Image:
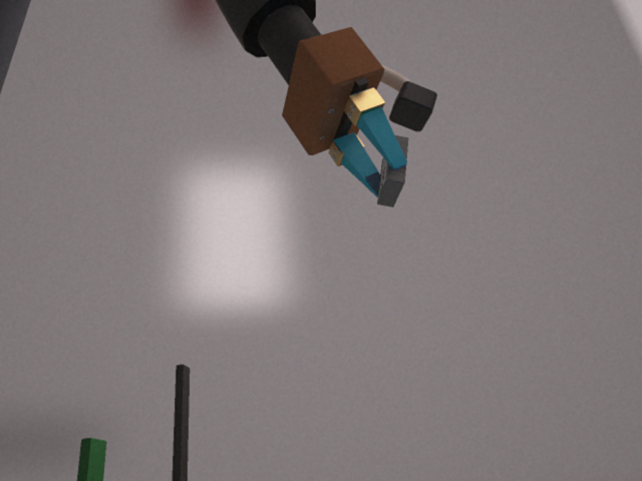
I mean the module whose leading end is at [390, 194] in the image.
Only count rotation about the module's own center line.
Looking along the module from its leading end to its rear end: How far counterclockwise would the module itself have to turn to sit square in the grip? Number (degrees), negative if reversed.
-5
